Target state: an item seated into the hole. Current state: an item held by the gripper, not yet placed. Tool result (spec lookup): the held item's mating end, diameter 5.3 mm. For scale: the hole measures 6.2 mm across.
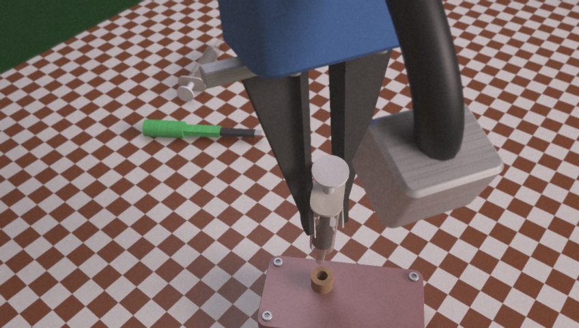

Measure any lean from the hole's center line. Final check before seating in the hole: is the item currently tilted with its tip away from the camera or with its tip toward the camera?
It is tilted with its tip 11° away from the camera.
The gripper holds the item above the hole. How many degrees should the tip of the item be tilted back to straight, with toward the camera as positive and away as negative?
+11°
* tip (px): [319, 261]
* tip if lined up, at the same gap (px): [322, 270]
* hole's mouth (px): [322, 275]
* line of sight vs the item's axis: 24°
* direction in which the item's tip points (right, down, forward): [0.00, 0.56, 0.83]
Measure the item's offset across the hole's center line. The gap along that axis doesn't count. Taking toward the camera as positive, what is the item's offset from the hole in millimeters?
-6.4 mm
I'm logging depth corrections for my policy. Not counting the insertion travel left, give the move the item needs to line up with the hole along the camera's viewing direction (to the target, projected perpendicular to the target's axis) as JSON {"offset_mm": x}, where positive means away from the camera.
{"offset_mm": -6.4}
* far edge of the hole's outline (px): [322, 270]
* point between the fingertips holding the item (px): [324, 226]
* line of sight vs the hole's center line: 34°
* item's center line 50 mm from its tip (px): [324, 217]
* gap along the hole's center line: 4.6 mm
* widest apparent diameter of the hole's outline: 11 px
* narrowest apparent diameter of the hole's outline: 9 px
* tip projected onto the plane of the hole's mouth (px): [319, 265]
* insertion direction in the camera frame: [0.04, 0.71, 0.70]
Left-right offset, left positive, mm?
1.2 mm
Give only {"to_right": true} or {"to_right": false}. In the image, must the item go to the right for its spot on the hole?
{"to_right": true}
